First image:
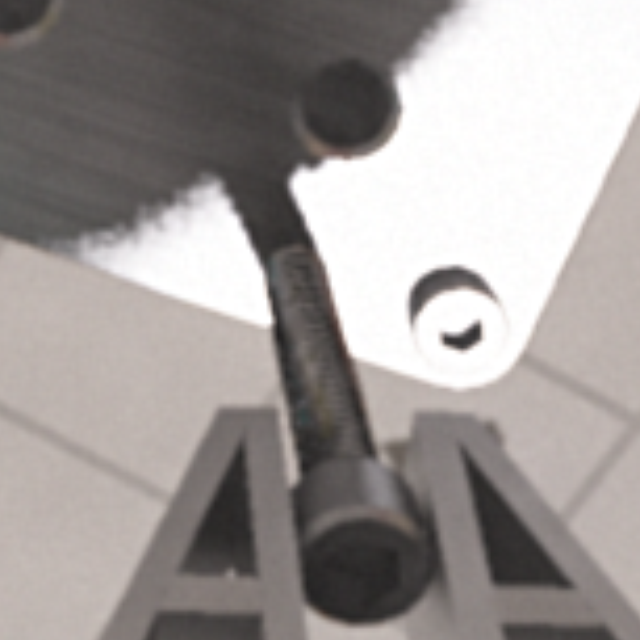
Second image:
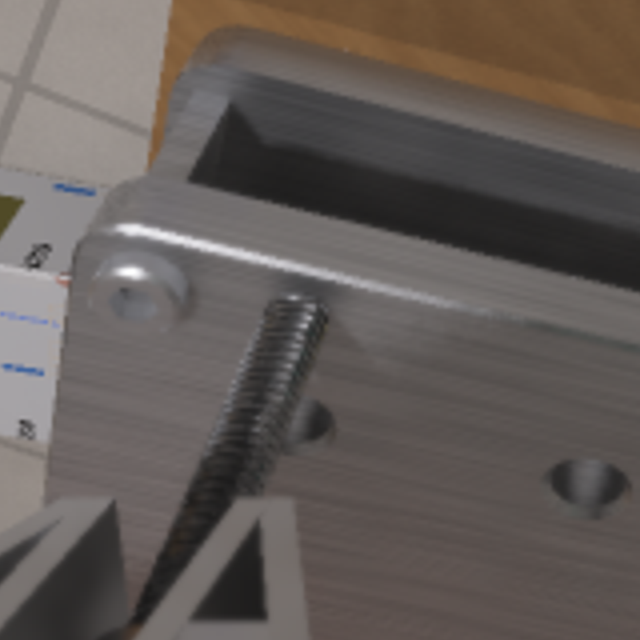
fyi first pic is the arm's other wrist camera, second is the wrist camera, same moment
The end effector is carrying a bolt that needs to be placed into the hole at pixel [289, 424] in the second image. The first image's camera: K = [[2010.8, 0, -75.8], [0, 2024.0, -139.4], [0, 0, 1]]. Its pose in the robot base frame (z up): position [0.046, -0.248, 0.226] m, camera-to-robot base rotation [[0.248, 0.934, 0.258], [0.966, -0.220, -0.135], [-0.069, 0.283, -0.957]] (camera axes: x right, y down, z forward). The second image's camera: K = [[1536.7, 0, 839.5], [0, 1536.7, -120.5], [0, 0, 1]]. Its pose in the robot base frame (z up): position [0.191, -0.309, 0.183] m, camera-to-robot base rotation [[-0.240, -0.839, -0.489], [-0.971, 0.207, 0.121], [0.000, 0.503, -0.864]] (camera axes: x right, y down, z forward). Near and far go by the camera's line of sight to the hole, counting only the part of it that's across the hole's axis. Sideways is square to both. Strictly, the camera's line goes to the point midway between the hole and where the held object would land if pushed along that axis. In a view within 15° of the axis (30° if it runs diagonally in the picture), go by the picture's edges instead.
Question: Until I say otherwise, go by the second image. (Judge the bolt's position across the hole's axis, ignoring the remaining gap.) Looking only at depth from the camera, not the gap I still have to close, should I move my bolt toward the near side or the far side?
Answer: Toward the far side.
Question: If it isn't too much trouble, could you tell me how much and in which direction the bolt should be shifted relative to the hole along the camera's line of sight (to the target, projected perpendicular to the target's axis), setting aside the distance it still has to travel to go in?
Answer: 12 mm away from the camera
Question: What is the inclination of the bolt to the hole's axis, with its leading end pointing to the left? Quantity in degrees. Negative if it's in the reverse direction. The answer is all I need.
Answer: 0
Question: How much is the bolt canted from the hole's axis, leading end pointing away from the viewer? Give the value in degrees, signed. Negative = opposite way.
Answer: 0
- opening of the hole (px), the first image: (348, 111)
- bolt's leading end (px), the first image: (296, 275)
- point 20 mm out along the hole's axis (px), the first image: (393, 249)
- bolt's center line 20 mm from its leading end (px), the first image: (332, 435)
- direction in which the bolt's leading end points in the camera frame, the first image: [0.07, -0.28, 0.96]
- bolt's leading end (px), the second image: (297, 314)
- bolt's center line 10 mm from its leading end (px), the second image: (254, 420)
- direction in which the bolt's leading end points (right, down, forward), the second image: [0.00, -0.50, 0.86]
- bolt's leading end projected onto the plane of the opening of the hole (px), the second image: (298, 313)
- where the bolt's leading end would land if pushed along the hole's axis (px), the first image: (296, 274)
